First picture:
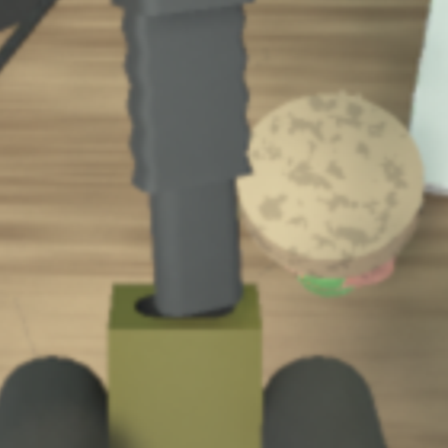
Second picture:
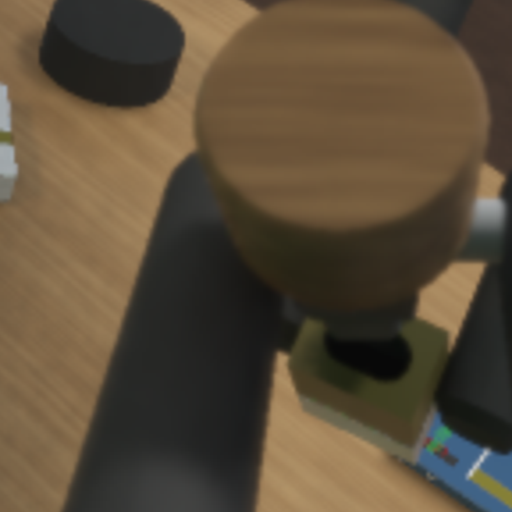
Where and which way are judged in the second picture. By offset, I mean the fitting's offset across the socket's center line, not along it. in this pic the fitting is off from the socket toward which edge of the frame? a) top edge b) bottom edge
a
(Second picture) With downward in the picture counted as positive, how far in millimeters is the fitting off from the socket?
-3 mm
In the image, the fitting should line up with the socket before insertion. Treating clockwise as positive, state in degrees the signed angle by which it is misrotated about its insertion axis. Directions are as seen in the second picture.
-23°
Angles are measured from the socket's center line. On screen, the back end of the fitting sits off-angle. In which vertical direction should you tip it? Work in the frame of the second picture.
Up
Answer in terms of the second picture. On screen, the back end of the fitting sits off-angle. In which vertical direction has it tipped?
Down
